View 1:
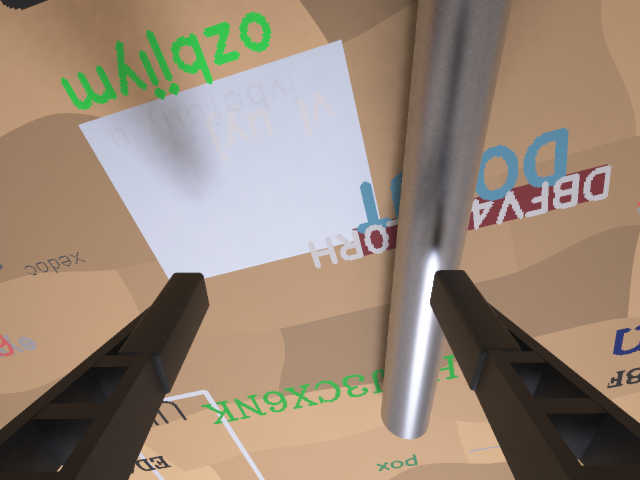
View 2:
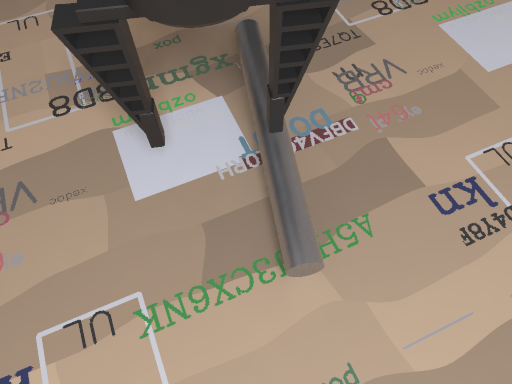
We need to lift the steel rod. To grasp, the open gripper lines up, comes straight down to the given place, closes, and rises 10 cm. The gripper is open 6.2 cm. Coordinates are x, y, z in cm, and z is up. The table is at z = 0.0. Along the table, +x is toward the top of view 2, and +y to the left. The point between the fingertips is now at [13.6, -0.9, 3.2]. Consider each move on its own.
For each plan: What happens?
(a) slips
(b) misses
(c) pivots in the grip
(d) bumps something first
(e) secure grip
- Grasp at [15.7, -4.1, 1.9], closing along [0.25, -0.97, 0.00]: a
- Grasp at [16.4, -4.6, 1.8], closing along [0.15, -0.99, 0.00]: a
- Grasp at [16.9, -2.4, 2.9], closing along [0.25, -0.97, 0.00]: b
